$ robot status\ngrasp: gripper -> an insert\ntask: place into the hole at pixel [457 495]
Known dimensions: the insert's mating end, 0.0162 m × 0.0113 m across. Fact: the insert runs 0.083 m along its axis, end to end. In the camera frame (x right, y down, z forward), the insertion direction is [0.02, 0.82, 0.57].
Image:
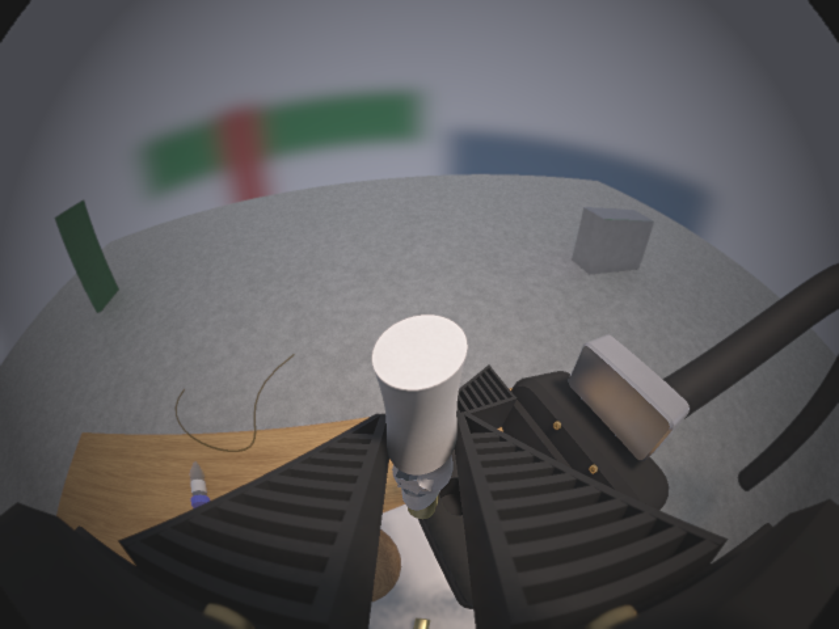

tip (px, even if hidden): (423, 502)
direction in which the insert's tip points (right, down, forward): [0.02, 0.84, 0.54]
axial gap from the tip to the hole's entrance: 0.4 mm
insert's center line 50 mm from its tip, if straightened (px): (422, 440)
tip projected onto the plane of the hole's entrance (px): (423, 502)

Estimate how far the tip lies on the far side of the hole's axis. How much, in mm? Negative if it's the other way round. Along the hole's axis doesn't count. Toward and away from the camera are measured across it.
-4.6

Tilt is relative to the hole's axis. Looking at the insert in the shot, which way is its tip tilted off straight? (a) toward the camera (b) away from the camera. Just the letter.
a

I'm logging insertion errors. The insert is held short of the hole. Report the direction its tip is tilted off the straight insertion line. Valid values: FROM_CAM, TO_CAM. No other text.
TO_CAM

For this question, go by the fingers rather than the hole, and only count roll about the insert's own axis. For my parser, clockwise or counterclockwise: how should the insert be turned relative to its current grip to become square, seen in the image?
counterclockwise

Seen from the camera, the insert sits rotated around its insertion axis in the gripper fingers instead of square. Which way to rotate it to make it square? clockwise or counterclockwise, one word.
counterclockwise

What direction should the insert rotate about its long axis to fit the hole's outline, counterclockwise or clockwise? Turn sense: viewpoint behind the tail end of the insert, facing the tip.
counterclockwise

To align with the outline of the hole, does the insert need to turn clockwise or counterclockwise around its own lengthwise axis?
counterclockwise
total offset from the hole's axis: 14.3 mm
